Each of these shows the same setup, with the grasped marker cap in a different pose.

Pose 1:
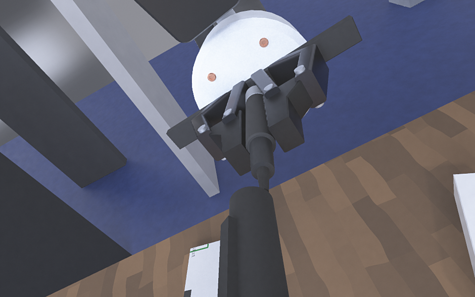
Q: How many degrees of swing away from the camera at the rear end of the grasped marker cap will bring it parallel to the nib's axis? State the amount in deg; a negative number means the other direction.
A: 0

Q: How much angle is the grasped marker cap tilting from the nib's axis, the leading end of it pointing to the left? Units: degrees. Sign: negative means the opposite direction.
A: +2

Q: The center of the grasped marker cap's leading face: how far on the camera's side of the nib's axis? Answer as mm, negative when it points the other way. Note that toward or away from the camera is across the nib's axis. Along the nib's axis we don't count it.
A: 0

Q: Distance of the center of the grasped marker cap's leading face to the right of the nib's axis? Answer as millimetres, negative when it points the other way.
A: -4
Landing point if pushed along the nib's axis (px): [250, 191]
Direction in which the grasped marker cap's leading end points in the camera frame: [0.00, -0.53, 0.85]

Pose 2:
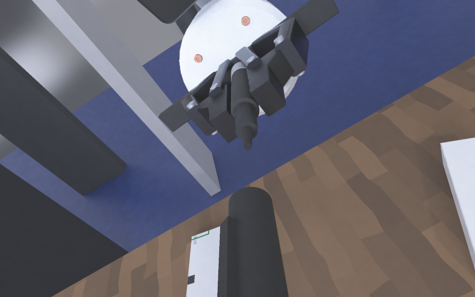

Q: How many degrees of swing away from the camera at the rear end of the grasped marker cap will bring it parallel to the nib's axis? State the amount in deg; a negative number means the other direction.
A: 0

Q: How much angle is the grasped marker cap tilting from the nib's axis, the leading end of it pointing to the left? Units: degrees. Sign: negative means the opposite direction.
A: 0

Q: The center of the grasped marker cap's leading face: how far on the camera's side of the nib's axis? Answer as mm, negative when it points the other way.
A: -9

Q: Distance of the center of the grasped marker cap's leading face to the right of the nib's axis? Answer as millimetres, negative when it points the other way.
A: -1
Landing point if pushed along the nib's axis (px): [247, 168]
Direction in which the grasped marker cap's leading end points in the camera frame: [-0.01, -0.52, 0.85]

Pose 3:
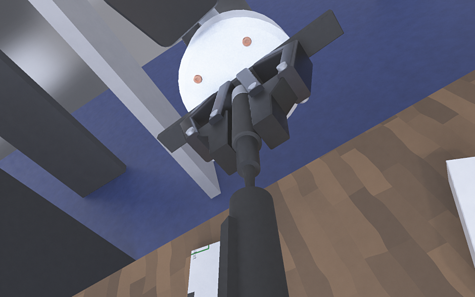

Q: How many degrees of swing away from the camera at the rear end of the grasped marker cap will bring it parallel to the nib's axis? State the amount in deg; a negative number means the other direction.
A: 0

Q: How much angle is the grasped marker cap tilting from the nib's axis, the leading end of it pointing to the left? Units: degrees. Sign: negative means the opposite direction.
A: 0

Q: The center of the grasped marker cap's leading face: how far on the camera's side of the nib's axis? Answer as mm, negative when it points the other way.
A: 0

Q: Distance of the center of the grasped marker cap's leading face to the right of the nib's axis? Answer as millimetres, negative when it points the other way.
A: 0
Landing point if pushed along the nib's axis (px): [250, 190]
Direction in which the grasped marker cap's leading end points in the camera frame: [0.00, -0.53, 0.85]
